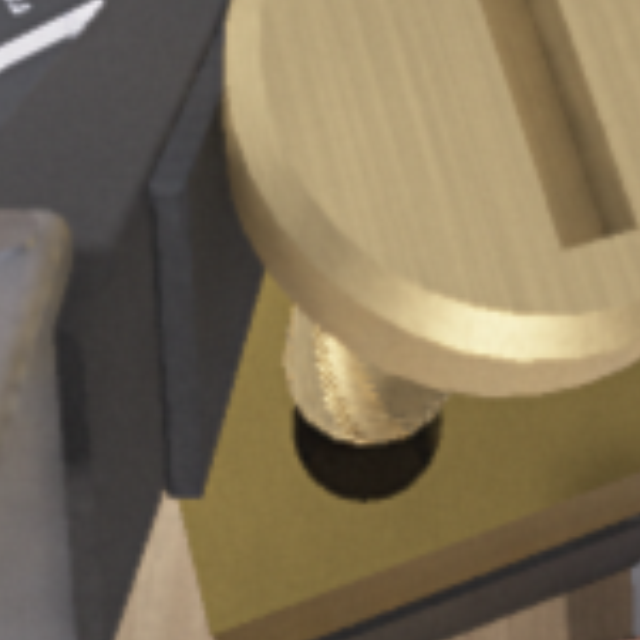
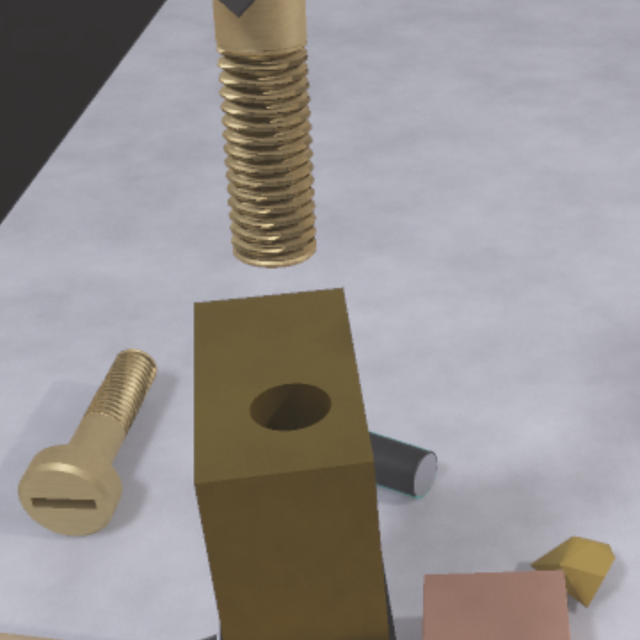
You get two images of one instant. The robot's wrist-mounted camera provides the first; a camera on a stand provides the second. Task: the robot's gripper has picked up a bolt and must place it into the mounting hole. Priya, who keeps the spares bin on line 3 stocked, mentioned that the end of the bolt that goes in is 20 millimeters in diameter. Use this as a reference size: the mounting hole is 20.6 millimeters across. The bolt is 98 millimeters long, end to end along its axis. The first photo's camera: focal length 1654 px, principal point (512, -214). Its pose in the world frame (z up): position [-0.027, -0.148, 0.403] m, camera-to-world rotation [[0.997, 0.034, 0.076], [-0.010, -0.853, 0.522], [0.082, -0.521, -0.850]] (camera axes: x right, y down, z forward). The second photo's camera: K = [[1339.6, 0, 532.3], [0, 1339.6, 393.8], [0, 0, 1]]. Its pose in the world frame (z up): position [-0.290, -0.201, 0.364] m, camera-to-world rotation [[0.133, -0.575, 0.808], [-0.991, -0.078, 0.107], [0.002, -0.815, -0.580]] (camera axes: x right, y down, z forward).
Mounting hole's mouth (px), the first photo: (367, 421)
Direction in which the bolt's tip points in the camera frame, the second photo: [-0.04, 0.86, 0.50]
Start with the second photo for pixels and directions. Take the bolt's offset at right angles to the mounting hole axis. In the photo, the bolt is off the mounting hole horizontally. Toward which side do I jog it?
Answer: The left side
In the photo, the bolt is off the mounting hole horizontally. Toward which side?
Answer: The right side
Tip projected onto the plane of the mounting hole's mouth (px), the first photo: (366, 429)
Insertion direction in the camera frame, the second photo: [0.00, 0.81, 0.58]
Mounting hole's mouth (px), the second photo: (290, 406)
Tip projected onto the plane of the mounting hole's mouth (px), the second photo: (294, 406)
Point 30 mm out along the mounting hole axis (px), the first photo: (369, 373)
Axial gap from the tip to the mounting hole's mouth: 45 mm
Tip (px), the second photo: (274, 251)
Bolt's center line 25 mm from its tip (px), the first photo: (396, 303)
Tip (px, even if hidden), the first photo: (369, 353)
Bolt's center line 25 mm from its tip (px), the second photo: (268, 149)
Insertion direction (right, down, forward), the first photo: [-0.08, 0.52, 0.85]
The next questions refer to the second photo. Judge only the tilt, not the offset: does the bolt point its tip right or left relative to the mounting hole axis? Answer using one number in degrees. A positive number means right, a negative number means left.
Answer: -3.2
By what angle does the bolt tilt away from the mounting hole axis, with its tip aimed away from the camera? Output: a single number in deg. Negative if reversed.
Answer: -4.7
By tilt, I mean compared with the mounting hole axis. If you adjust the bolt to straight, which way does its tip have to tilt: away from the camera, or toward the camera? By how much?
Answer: Away from the camera, 4.7 degrees
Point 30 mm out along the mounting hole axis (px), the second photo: (277, 305)
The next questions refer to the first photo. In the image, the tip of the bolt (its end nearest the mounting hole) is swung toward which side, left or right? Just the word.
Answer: left
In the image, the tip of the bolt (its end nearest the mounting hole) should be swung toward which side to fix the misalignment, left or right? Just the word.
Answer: right
